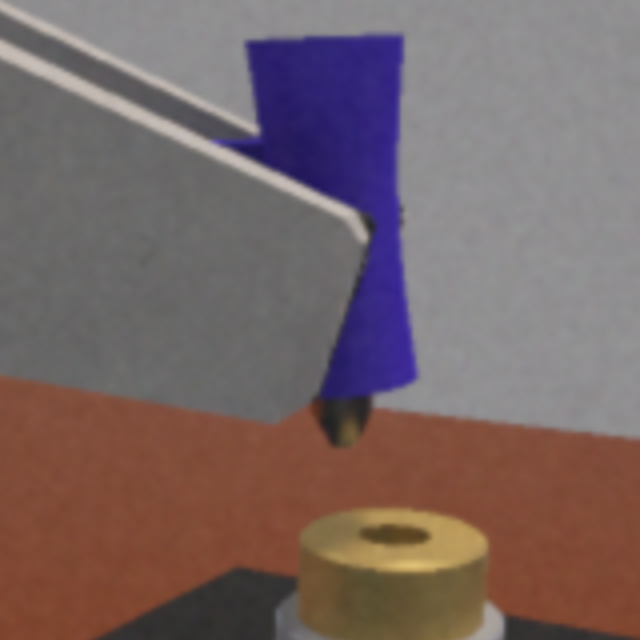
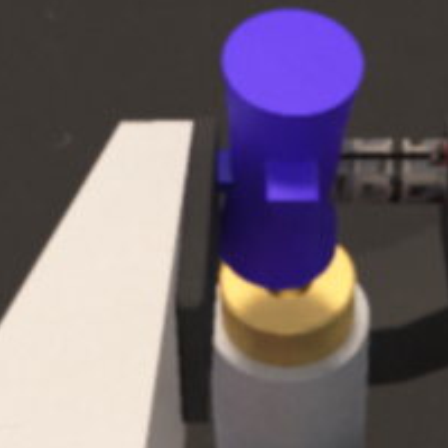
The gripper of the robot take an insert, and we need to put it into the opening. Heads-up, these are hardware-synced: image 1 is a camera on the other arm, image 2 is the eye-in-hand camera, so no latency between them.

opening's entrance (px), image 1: (394, 534)
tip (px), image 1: (344, 443)
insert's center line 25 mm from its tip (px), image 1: (327, 104)
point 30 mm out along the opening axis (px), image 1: (414, 123)
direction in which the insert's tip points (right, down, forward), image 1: [0.04, 0.99, 0.13]
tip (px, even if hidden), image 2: (274, 269)
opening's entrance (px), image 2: (287, 276)
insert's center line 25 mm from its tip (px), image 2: (289, 98)
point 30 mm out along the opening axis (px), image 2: (283, 56)
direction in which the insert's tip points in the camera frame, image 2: [-0.05, 0.61, 0.79]
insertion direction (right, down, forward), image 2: [0.02, 0.68, 0.74]
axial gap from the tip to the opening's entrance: 6.2 mm
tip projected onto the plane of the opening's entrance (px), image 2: (275, 309)
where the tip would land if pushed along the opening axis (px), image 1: (340, 525)
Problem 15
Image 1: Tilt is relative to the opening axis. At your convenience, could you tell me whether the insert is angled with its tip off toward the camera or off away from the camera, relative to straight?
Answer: Away
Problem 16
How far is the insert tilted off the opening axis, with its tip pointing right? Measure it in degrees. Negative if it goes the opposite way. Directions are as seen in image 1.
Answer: +5
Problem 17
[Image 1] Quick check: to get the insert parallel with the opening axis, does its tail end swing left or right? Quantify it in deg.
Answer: right, 5°
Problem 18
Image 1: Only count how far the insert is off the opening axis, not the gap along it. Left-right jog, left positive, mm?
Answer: -4.0 mm
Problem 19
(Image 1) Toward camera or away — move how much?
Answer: 1.5 mm toward the camera.
